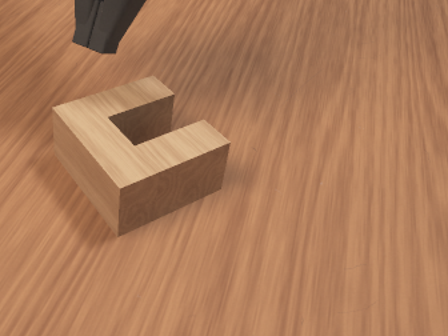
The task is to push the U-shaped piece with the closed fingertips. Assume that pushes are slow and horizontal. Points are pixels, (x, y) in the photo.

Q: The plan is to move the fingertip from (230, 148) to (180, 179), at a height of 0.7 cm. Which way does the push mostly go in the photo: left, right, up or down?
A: left

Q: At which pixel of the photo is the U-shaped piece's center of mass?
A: (131, 150)

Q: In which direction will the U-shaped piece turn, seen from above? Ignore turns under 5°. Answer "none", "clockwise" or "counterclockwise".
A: clockwise
